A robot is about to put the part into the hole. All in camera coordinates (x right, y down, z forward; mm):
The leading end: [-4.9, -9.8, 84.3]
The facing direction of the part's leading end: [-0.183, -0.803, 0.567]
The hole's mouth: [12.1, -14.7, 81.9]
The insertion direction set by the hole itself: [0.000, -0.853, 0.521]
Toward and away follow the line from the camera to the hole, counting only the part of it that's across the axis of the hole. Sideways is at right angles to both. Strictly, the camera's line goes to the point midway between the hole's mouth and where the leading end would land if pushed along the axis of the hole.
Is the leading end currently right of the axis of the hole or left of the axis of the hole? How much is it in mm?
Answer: left, 17 mm

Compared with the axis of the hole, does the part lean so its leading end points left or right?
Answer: left

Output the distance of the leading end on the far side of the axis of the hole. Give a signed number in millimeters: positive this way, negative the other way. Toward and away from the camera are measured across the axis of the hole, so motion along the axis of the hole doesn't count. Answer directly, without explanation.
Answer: 4

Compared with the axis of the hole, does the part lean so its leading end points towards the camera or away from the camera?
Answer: away
